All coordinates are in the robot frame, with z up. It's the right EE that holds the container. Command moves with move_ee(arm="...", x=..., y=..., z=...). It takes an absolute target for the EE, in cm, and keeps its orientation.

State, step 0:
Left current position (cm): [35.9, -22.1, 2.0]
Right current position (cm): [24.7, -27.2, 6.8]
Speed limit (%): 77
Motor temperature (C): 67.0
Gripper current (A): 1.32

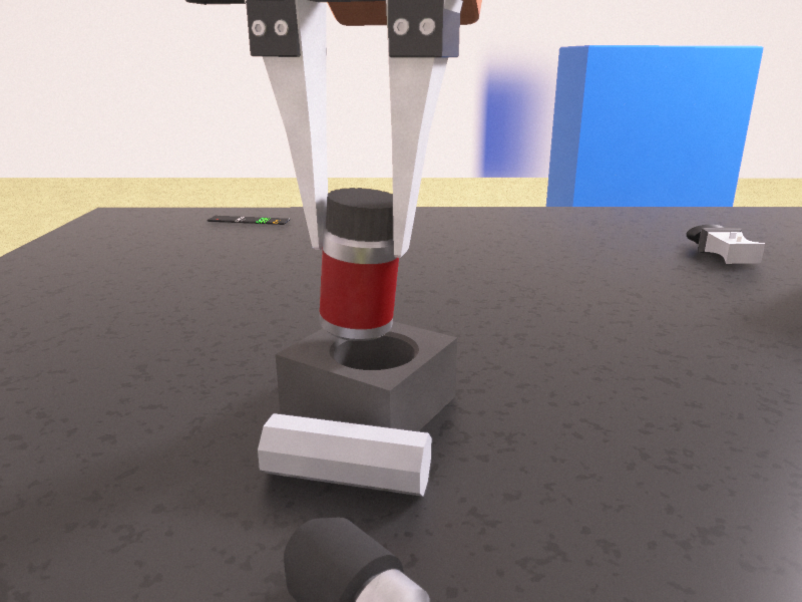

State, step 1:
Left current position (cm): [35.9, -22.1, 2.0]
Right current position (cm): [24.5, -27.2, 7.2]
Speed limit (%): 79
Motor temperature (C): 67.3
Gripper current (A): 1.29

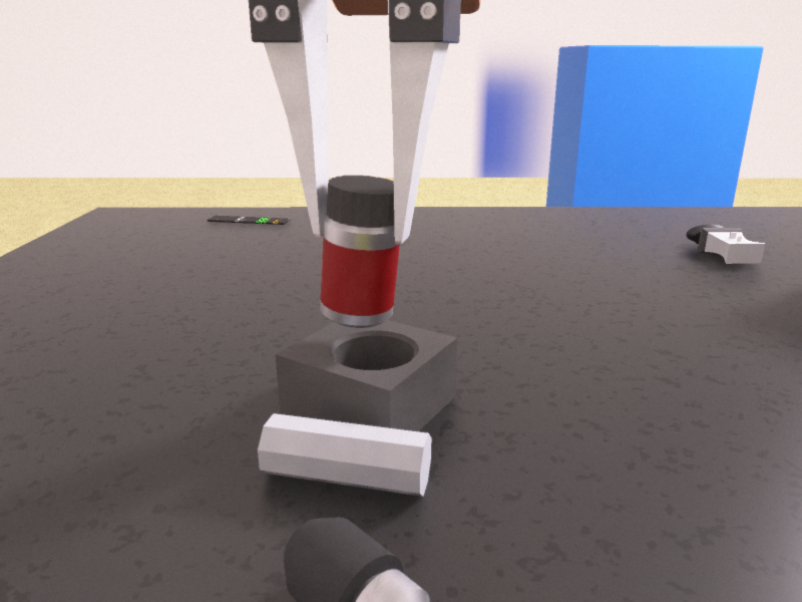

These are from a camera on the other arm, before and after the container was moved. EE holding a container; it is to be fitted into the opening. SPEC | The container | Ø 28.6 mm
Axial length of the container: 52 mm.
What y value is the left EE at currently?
-22.1 cm
